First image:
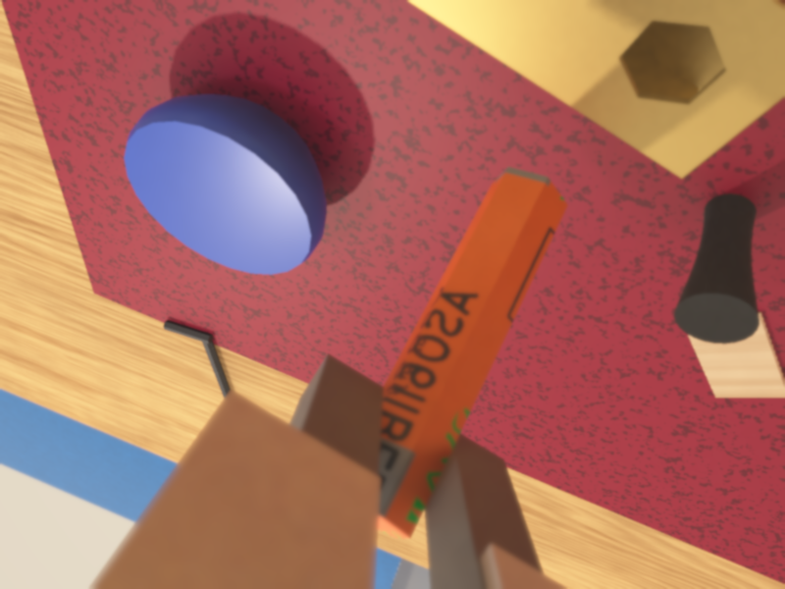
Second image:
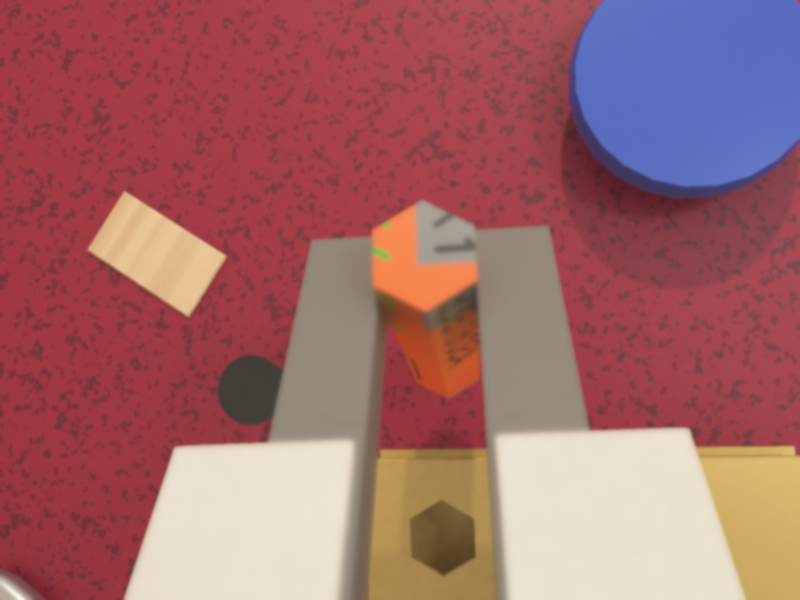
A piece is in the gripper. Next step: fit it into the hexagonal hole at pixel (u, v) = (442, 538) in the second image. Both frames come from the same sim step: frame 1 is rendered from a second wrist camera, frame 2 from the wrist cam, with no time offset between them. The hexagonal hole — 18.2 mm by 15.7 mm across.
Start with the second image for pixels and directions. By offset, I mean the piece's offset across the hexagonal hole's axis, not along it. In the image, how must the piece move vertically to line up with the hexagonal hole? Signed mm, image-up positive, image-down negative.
-42.1 mm
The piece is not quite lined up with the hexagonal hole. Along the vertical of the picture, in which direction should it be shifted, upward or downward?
Downward
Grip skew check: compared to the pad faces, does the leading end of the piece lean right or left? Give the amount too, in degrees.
0 degrees
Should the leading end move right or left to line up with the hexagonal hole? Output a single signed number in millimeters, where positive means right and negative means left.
-1.6
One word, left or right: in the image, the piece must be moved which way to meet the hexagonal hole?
left
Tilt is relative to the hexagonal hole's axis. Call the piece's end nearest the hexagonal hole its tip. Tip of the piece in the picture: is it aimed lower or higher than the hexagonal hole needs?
lower
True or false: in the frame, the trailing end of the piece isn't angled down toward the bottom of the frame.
True
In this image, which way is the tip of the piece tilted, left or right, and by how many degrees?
Left, 2 degrees
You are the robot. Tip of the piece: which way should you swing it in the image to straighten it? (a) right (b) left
a
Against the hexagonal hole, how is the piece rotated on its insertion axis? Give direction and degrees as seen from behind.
Anticlockwise 2°
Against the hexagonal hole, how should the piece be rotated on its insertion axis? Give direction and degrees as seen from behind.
Clockwise 2°
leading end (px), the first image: (529, 194)
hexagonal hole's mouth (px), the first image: (671, 64)
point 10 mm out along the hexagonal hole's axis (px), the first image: (663, 98)
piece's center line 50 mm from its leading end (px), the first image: (430, 389)
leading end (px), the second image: (447, 363)
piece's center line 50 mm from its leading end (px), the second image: (434, 305)
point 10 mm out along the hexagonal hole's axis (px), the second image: (438, 547)
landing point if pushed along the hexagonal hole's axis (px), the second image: (447, 363)
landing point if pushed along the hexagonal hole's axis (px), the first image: (531, 188)
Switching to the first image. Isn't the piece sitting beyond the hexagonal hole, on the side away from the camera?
Yes
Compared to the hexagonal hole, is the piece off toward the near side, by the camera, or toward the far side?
Toward the far side, 37.8 mm.
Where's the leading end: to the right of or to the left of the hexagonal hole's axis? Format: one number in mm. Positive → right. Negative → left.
-18.5
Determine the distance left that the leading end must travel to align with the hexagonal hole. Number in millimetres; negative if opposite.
-18.5
